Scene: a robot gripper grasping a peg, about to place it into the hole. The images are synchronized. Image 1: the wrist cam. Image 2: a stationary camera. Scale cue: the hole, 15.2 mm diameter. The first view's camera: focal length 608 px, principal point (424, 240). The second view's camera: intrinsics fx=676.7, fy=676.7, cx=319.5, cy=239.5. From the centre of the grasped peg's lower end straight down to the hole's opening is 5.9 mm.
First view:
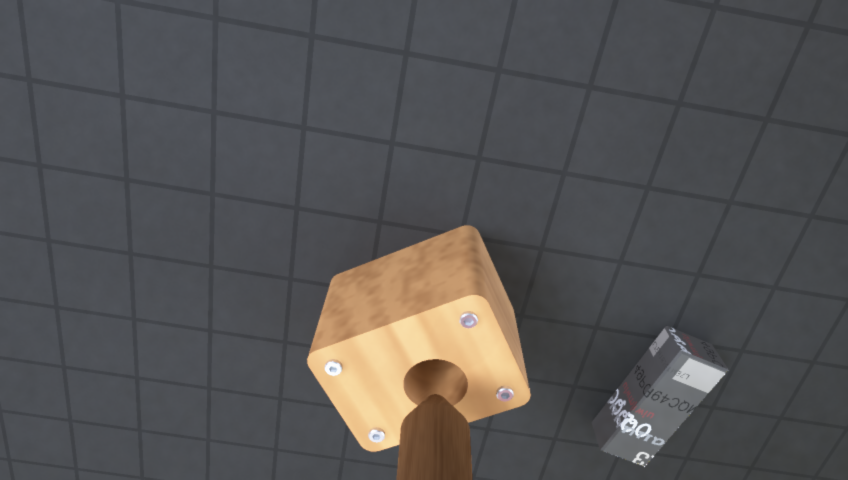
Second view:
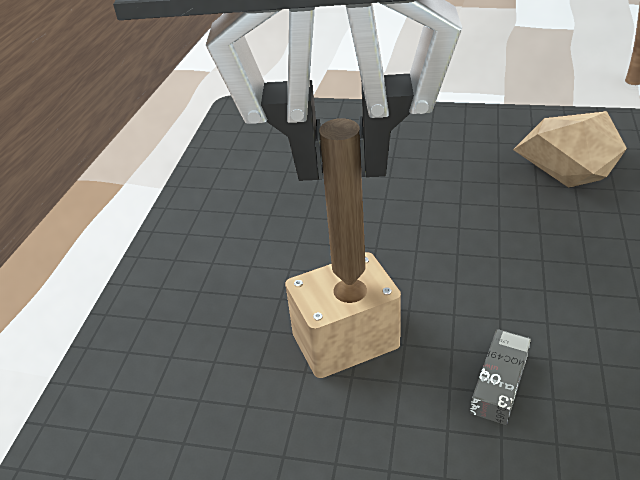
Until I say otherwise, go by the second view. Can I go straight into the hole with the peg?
Yes. It's lined up and straight, so guide it straight in.
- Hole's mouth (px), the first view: (435, 385)
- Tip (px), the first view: (435, 402)
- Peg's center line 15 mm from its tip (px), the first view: (434, 453)
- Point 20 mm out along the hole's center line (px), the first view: (435, 450)
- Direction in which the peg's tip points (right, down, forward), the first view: [0.03, -0.46, 0.89]
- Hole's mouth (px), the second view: (350, 290)
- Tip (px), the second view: (349, 281)
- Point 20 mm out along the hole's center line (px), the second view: (348, 258)
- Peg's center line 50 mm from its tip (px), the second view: (343, 192)
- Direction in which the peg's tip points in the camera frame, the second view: [0.08, 0.75, 0.66]
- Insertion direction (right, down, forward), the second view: [0.07, 0.75, 0.66]
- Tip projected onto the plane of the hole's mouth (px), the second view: (350, 290)
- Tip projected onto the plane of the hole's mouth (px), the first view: (435, 384)
